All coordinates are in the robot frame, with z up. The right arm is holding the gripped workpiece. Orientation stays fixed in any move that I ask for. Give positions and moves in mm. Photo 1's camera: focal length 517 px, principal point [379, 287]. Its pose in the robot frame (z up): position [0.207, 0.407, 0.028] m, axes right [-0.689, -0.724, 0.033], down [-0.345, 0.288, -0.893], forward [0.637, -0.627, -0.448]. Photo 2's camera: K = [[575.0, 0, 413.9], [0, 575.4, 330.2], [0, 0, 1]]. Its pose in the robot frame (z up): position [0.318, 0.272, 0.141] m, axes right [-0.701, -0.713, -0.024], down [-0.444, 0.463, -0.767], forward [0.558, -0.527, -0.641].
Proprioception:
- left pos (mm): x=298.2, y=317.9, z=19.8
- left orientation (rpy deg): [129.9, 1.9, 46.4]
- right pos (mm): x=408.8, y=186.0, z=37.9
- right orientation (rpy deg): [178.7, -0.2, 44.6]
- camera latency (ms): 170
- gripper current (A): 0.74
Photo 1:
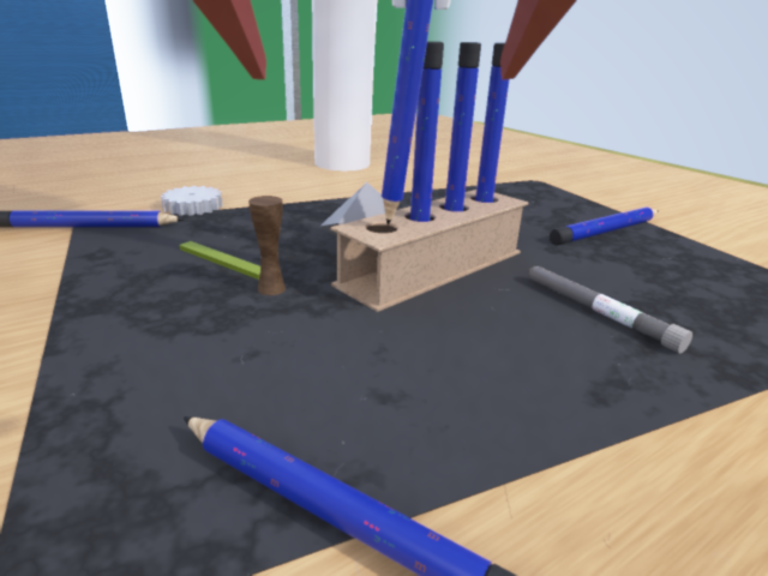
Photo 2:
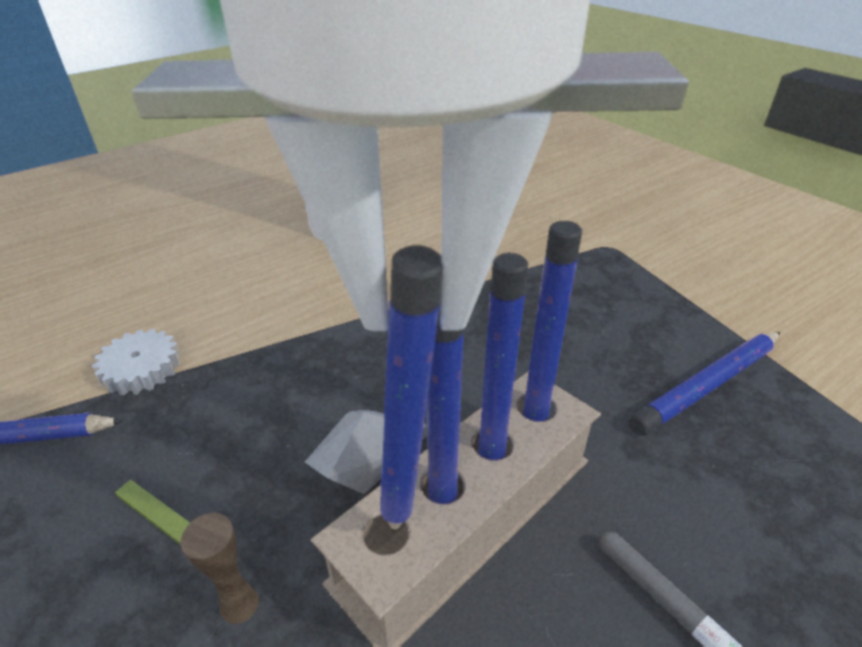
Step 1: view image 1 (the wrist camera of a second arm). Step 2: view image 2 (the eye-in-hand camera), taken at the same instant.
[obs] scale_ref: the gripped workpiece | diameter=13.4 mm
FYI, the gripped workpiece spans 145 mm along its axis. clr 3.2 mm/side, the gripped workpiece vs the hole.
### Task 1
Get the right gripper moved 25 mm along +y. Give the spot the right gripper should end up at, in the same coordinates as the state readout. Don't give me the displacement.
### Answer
x=408.8, y=211.0, z=37.9
